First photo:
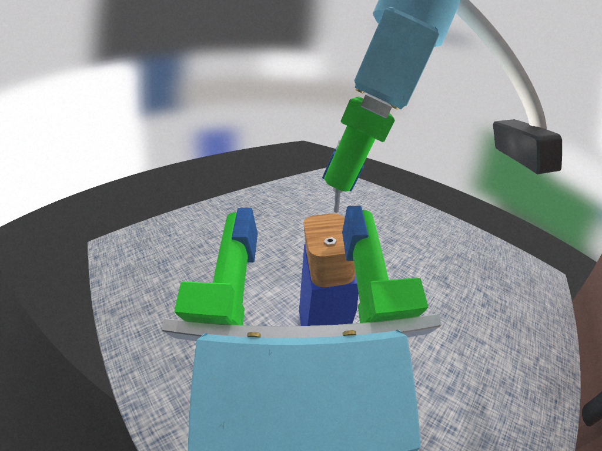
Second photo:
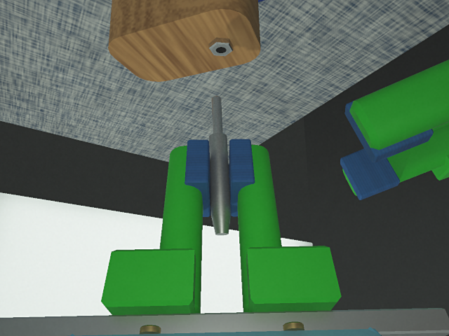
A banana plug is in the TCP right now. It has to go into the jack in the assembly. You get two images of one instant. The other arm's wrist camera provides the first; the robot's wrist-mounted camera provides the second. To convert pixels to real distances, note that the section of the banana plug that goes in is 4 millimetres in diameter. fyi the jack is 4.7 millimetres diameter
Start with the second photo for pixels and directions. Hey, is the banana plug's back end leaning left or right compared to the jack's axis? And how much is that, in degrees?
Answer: 1° right
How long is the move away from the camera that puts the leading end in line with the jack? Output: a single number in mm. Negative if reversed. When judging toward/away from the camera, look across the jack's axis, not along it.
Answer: 4.8
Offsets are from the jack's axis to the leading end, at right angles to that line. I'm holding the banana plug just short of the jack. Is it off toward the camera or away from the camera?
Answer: It's off toward the camera.
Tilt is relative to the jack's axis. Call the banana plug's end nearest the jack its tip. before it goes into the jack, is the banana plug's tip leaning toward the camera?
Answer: no
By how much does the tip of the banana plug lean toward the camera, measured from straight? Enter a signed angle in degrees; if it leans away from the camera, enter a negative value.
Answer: -6°
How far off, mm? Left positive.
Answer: 2.4 mm
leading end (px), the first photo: (336, 211)
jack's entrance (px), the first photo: (330, 240)
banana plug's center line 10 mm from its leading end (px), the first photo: (337, 200)
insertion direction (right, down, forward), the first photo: [0.08, 0.85, 0.52]
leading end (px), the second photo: (216, 97)
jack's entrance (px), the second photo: (221, 50)
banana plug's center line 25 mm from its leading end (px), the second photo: (218, 153)
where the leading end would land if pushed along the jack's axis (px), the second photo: (215, 43)
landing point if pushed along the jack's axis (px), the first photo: (336, 239)
